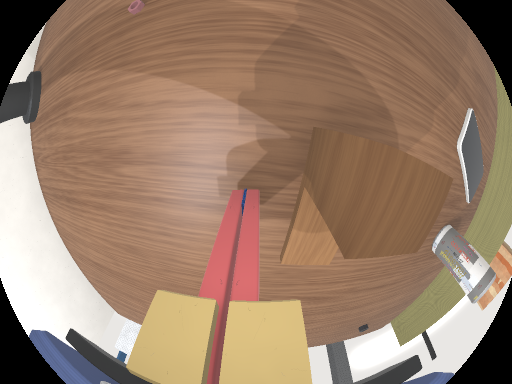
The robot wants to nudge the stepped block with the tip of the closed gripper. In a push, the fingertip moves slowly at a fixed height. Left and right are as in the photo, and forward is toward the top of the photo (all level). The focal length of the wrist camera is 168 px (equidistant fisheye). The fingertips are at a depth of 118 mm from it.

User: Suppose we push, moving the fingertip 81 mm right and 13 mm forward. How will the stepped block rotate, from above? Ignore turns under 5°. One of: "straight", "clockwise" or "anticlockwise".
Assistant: anticlockwise
